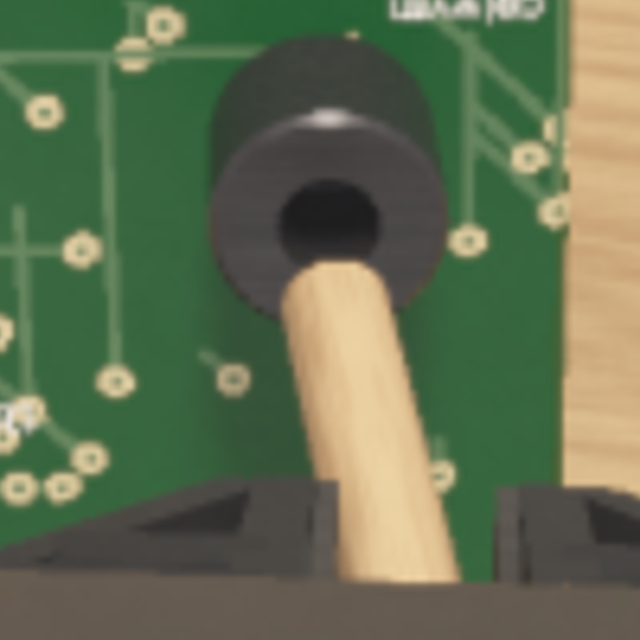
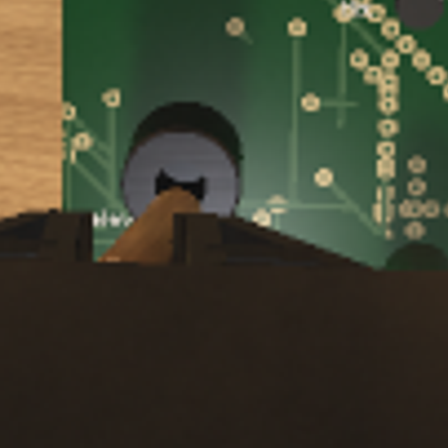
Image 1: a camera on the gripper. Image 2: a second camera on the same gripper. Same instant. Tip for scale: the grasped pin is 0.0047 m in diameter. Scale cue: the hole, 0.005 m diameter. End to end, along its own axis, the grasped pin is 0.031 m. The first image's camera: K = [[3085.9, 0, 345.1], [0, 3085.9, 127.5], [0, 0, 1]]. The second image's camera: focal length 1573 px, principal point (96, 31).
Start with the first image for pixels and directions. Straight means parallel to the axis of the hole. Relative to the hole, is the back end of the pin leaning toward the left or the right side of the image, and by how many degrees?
Toward the right side, 5 degrees
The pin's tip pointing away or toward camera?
toward
